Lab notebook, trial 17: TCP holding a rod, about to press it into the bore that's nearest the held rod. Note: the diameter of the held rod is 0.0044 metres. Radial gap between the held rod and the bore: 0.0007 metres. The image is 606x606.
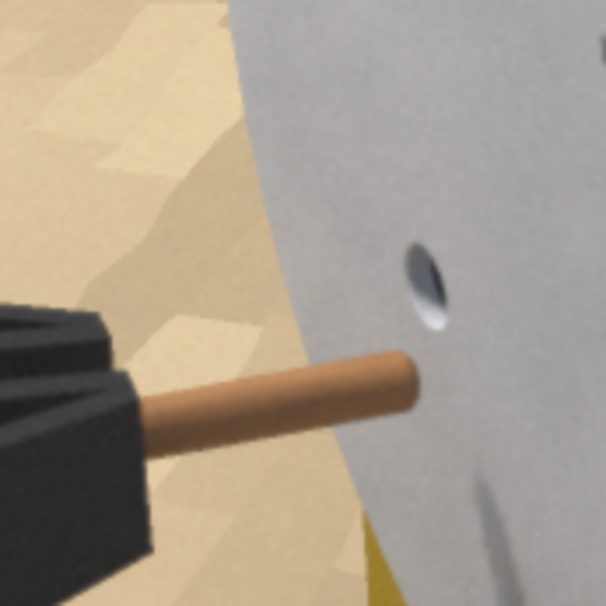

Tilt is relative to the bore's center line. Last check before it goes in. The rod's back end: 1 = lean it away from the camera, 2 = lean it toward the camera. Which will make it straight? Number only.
2

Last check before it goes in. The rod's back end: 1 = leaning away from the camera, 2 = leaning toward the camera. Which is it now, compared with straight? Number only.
1

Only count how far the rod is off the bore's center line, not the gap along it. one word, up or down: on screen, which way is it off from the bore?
down

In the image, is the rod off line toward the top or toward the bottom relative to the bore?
Toward the bottom

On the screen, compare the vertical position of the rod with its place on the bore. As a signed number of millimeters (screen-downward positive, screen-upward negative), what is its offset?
+5.9 mm

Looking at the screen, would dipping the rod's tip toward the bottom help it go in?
No
